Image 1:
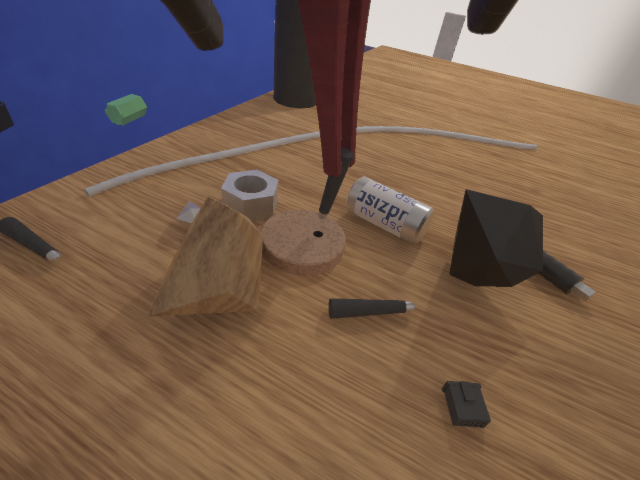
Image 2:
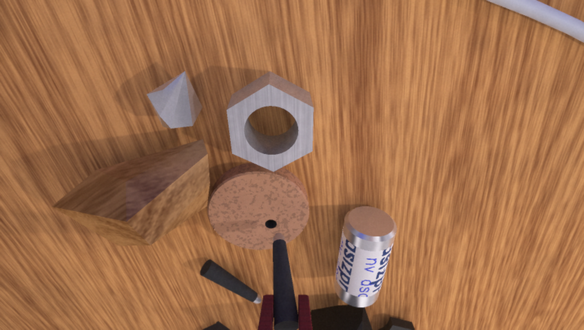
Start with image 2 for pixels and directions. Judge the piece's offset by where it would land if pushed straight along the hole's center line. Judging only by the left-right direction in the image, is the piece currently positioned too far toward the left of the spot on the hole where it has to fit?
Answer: No

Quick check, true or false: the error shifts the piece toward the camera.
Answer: True

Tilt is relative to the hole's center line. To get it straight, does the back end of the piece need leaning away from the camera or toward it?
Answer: Toward the camera

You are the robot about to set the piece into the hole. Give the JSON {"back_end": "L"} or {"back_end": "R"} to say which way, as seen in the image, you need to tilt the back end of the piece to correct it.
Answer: {"back_end": "L"}

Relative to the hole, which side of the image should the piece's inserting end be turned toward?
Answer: Right
